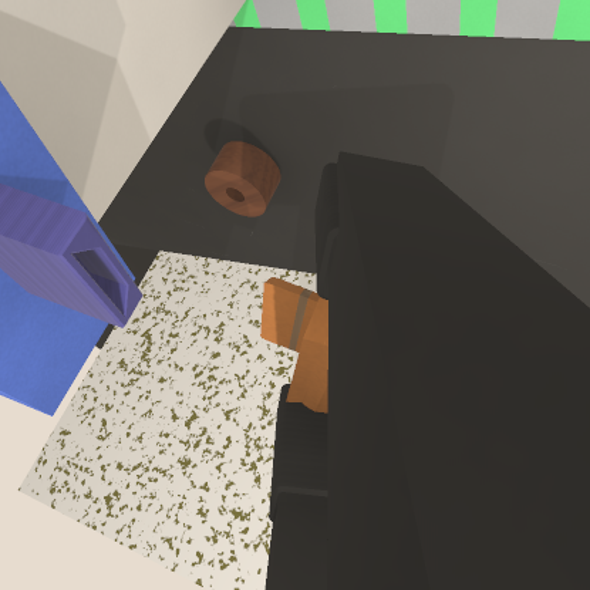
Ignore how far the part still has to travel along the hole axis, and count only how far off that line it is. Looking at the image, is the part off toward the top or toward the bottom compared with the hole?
It's off toward the top of the image.
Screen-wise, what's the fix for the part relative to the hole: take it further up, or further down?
Take it further down on the screen.
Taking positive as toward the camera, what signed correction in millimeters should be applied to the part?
-5 mm
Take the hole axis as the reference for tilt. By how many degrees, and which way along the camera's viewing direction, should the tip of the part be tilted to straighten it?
7° away from the camera
